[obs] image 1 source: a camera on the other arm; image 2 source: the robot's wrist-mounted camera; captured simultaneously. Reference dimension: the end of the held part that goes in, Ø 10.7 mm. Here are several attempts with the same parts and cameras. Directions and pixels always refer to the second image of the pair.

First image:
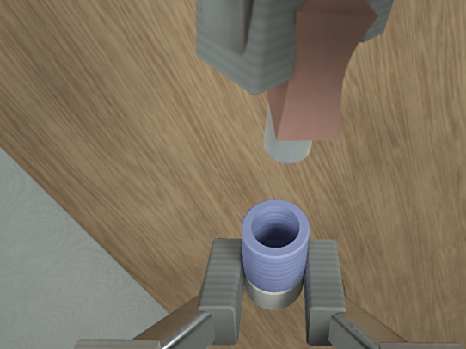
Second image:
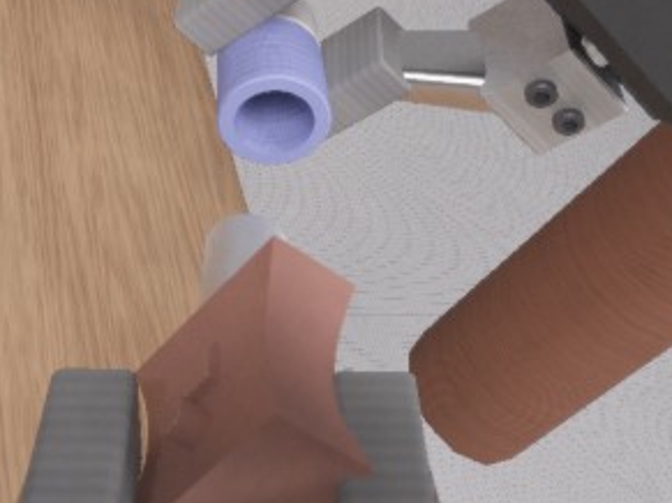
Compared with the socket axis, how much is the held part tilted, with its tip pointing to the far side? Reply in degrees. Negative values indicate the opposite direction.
+5
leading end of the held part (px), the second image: (245, 244)
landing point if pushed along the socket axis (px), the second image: (241, 132)

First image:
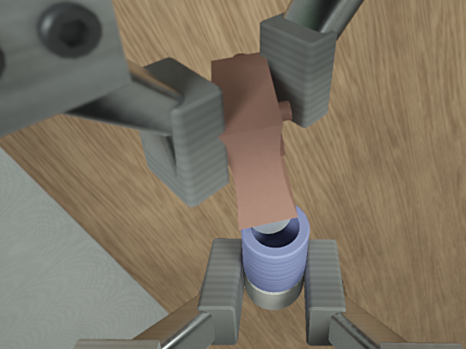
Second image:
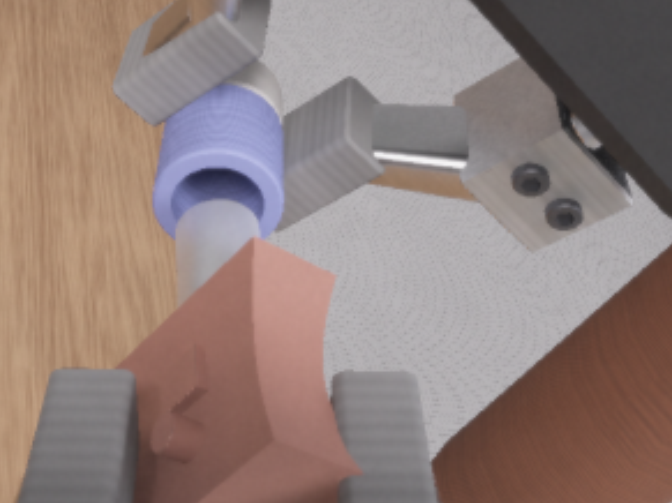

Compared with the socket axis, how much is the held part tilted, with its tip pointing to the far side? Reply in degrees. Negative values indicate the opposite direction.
-7
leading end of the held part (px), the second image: (217, 227)
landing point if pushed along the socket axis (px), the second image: (218, 215)

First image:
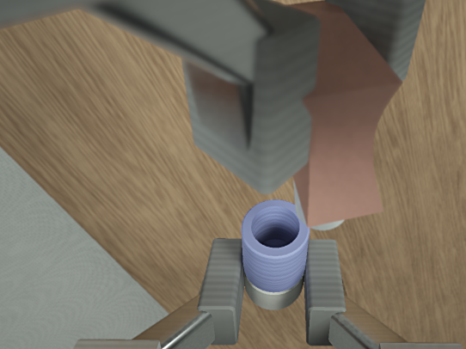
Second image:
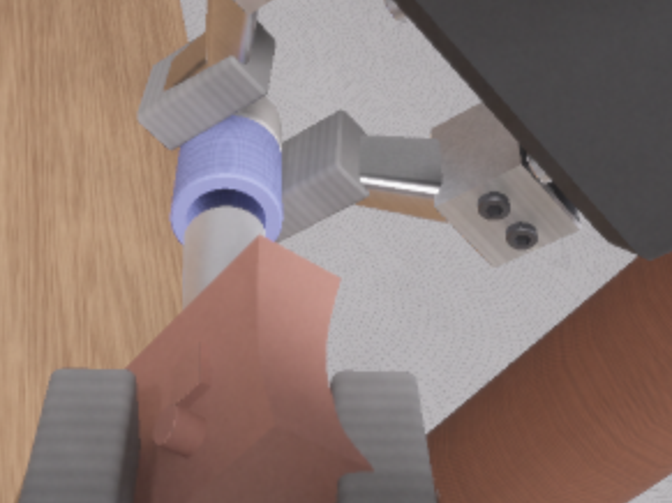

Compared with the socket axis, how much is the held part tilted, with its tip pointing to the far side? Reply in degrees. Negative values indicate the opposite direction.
-3
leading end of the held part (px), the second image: (224, 236)
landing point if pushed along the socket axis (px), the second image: (230, 151)

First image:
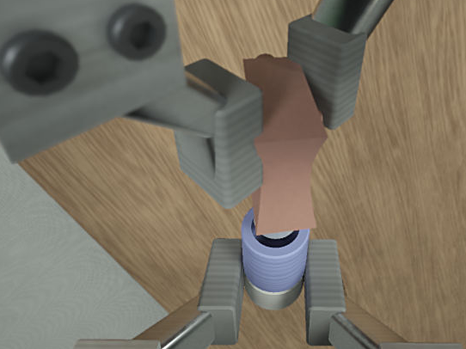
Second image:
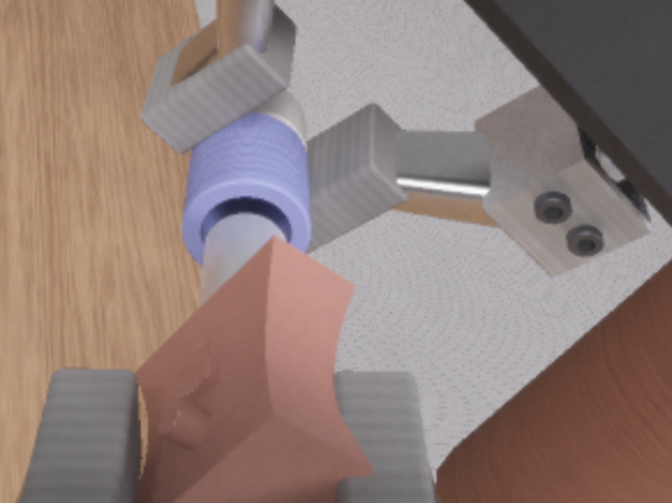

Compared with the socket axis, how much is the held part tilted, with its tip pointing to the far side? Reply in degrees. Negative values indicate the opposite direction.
0
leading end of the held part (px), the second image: (245, 244)
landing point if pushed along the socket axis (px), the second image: (246, 233)

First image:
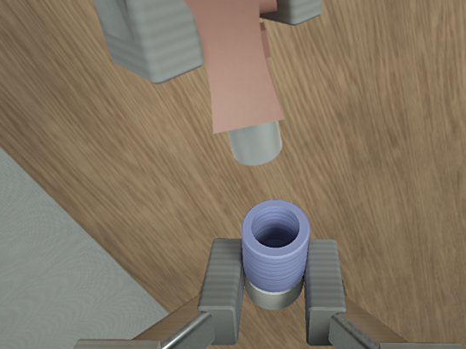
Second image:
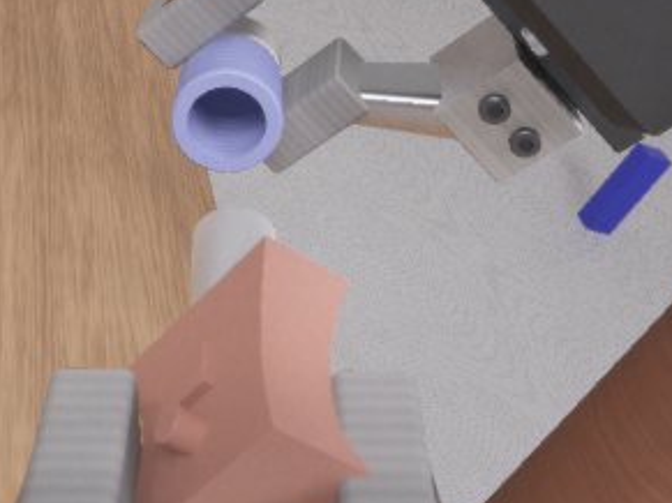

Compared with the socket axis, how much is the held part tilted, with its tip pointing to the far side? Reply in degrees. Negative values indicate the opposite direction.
-12
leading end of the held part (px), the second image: (234, 235)
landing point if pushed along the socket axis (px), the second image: (240, 146)

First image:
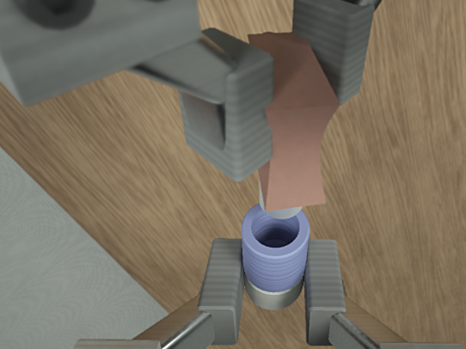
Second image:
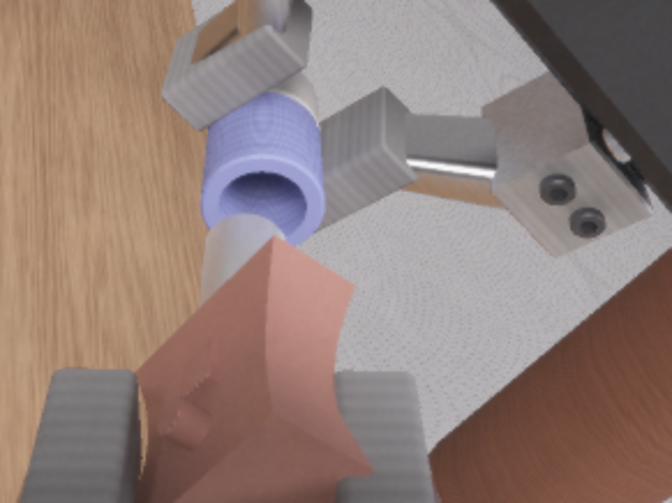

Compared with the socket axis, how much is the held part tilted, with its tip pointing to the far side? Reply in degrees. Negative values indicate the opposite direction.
0
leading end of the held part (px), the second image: (245, 244)
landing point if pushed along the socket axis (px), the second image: (247, 208)
